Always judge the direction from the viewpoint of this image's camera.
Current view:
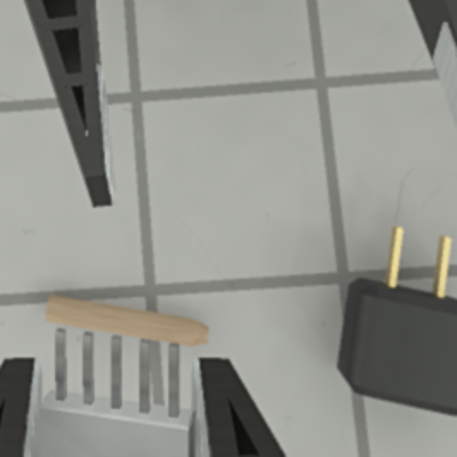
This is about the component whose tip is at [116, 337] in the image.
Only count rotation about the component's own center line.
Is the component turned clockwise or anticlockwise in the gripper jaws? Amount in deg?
17.5° clockwise
